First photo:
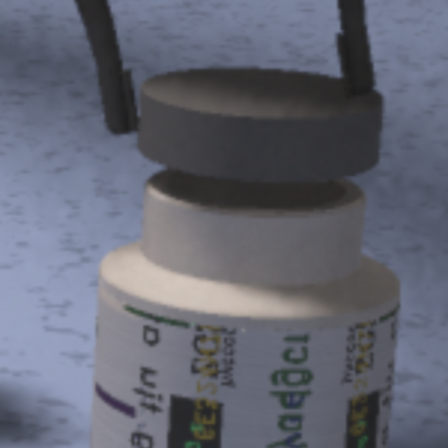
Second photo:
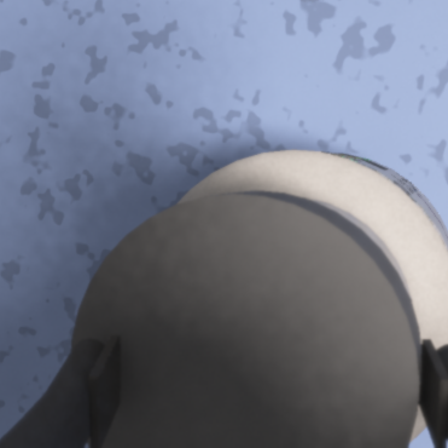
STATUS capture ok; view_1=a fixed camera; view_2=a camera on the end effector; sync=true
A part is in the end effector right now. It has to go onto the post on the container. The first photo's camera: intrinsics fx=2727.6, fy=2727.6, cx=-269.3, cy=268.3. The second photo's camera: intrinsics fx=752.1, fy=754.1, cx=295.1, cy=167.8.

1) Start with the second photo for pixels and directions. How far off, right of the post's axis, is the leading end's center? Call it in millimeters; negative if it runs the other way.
0
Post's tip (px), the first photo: [254, 185]
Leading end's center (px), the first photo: [257, 153]
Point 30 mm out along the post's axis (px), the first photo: [263, 64]
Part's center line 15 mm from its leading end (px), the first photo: [261, 92]
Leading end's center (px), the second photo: [259, 351]
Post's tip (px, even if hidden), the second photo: [270, 339]
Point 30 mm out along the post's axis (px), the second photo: [223, 386]
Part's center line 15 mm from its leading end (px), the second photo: [236, 375]
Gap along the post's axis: 8 mm
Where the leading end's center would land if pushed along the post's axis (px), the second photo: [269, 341]
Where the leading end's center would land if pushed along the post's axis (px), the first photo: [255, 185]
